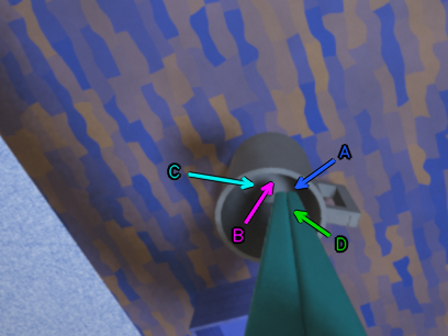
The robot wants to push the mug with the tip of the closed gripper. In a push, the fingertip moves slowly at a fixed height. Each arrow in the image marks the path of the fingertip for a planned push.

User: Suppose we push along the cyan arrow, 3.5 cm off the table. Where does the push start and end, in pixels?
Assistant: From [189, 174] to [251, 184]

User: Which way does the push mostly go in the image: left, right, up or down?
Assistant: right

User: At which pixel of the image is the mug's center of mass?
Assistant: [277, 187]

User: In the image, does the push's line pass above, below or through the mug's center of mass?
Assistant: Through it

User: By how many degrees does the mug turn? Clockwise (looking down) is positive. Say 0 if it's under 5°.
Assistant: 0
